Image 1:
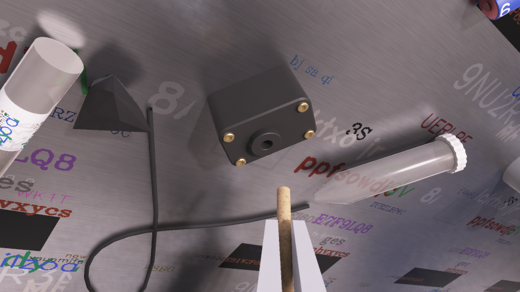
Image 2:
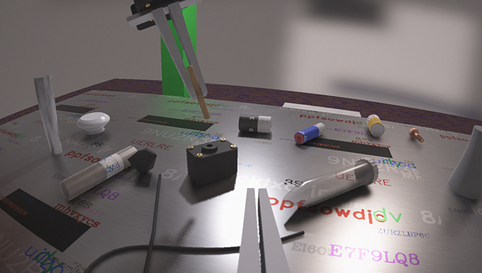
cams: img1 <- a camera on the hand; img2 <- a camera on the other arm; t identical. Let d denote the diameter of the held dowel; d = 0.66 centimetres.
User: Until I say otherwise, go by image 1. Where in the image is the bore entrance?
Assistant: (266, 145)

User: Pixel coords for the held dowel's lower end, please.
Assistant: (283, 188)

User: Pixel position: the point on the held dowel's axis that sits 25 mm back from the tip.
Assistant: (284, 234)

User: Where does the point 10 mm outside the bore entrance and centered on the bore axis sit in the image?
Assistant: (272, 158)

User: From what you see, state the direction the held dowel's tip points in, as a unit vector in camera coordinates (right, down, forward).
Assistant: [0.02, -0.76, 0.65]

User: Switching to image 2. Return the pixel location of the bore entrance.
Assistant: (209, 145)

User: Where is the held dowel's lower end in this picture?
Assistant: (207, 118)

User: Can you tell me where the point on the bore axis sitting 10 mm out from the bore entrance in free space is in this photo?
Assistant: (209, 137)

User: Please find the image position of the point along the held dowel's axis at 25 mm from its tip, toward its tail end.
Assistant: (200, 97)

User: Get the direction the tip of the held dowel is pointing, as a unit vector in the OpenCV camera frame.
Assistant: [0.25, 0.82, 0.51]

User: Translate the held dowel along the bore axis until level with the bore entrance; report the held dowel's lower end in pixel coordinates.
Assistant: (208, 145)

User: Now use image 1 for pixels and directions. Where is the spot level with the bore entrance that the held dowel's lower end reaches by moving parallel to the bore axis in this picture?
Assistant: (264, 144)

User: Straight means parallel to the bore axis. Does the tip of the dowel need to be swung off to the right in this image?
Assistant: No.

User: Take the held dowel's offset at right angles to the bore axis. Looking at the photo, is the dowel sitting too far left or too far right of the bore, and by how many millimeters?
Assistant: Too far left, 1 mm

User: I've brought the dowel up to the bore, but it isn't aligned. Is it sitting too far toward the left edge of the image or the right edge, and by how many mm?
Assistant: The left edge, 1 mm

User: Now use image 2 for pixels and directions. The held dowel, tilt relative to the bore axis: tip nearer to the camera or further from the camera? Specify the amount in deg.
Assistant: further, 7.6°

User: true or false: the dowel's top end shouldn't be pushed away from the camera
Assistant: false
